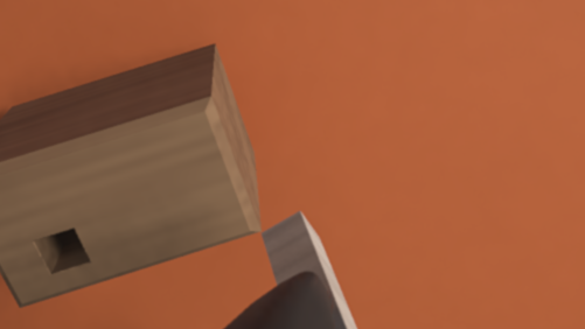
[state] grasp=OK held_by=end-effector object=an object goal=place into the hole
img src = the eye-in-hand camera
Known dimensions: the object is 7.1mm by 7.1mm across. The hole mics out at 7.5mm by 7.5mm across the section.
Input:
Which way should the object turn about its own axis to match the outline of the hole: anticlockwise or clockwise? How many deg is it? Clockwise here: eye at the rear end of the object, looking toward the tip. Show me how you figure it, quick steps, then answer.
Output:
Across its tip, its midline runs from (271, 246) to (309, 224)
Matched to the hole, that would run from (269, 243) to (311, 227)
So it's rolled about 12° anticlockwise
Final answer: Clockwise, 12°

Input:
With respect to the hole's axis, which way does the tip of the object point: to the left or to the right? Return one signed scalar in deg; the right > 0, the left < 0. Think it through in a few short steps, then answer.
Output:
Tip at (290, 235)
10 mm back along its center line: (306, 279)
If it were straight, that would be at (296, 270)
The difference has a component of 12.3 px to the right
At about 6.7 px/mm, that's 12.3 / 6.7 = 1.8 mm
Its rear end leans asin(1.8 / 10) = 10° that way, so its tip points to the left
Final answer: -10

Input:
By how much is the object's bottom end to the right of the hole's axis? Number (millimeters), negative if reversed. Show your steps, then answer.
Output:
Tip at (290, 235), hole at (62, 251)
Gap along the axis ≈ 17.7 mm
Pushed straight in, it lands at (282, 186)
Its miss has a component of 207.7 px to the right
Scale that way ≈ 5.59 px/mm
Offset = 207.7 / 5.59 = 37.2 mm
Final answer: +37.2

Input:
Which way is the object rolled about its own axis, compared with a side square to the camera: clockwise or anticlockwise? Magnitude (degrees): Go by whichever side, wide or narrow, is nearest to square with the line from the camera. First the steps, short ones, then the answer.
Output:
Across its tip, its midline runs from (271, 246) to (309, 224)
Square to the camera, that would run from (269, 243) to (311, 227)
So it's rolled about 13° anticlockwise
Final answer: Anticlockwise, 13°

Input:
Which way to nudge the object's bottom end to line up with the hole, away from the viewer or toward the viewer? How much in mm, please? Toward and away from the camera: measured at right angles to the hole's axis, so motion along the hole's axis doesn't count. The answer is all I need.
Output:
Away, 18.8 mm

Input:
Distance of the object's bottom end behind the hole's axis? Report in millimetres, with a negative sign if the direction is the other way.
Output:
-18.8

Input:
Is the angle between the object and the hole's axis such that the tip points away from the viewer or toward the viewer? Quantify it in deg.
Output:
Toward, 9°

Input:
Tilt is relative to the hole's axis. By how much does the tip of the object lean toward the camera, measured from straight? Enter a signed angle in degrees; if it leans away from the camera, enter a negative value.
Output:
9°

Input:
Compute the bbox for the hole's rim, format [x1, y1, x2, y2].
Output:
[33, 228, 90, 274]

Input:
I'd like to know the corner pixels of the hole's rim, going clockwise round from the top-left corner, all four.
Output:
(33, 241), (73, 228), (90, 262), (51, 274)

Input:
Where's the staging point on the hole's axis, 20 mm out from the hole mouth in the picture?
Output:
(32, 320)
